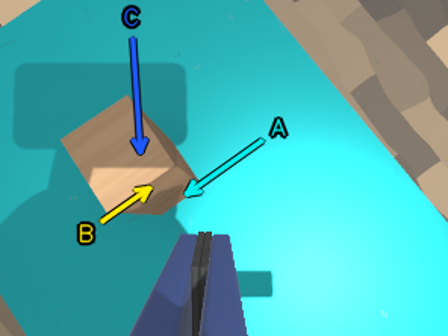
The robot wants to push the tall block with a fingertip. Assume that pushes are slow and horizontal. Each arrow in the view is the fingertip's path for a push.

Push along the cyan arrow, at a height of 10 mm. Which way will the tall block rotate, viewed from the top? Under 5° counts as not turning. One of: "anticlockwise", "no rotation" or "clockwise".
clockwise
